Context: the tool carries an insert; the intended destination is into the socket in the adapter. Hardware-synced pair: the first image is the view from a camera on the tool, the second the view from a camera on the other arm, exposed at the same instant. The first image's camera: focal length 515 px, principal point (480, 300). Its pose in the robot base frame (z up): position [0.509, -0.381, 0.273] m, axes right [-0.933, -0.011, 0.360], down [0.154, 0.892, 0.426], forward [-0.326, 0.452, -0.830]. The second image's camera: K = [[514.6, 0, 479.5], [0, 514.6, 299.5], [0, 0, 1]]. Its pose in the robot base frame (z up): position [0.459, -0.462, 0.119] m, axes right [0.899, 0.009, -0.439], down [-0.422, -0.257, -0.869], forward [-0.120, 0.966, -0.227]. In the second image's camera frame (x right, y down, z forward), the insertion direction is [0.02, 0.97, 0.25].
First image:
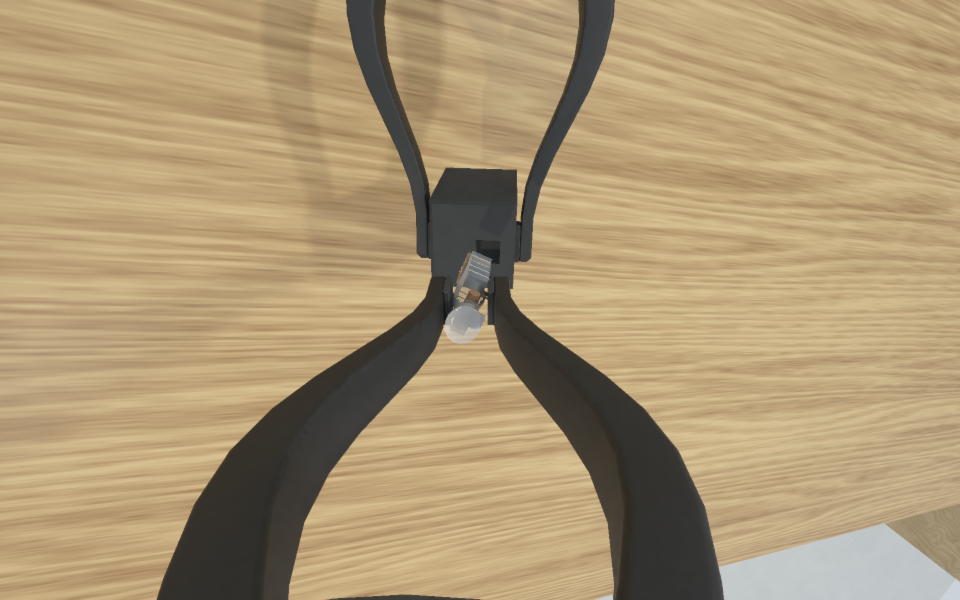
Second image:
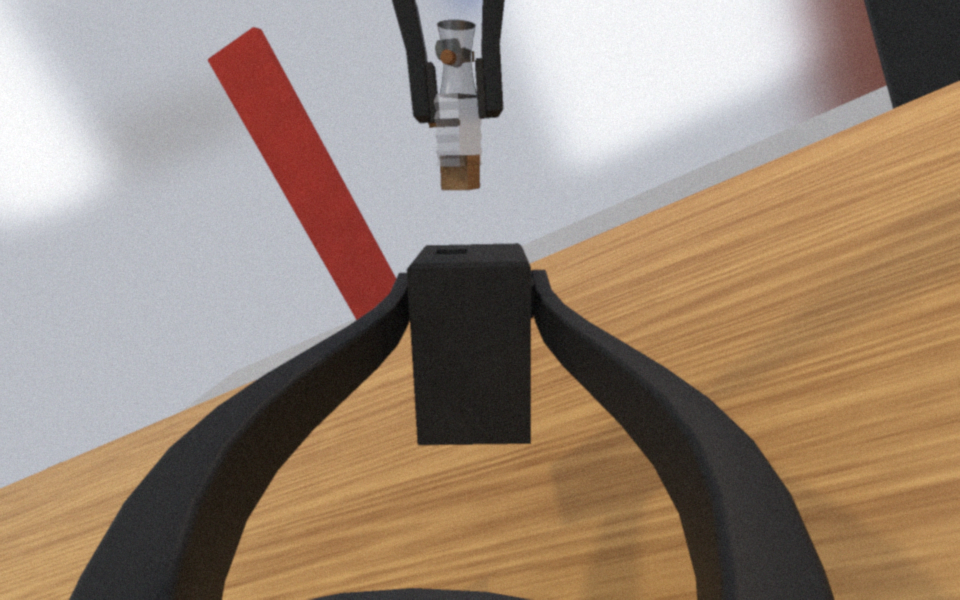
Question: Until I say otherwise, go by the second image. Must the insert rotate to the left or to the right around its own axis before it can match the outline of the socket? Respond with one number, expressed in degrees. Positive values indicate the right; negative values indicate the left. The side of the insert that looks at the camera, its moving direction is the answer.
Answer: 23
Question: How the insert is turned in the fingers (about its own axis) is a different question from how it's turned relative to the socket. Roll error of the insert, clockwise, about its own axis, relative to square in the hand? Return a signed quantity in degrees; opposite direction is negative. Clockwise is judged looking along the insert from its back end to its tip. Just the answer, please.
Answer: 24
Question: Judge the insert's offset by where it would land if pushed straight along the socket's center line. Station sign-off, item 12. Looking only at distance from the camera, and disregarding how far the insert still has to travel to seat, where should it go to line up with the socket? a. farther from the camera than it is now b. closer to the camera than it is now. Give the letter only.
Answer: a
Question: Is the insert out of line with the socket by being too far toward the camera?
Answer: Yes
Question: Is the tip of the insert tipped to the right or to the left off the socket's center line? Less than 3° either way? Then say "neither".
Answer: neither
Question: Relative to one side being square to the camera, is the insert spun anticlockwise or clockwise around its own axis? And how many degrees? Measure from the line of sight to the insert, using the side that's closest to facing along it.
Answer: Clockwise, 26°
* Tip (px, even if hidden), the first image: (474, 266)
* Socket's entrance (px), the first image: (487, 252)
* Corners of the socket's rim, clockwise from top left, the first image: (475, 239), (500, 240), (499, 263), (475, 262)
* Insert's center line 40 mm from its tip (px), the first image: (464, 320)
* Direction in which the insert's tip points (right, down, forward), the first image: [0.07, -0.44, 0.90]
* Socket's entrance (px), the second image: (451, 251)
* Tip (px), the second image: (460, 189)
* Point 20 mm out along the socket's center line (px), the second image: (448, 183)
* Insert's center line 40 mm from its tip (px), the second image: (456, 37)
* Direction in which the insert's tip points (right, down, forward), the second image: [0.02, 0.96, 0.27]
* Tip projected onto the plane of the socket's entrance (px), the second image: (462, 252)
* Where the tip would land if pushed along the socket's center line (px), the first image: (478, 247)
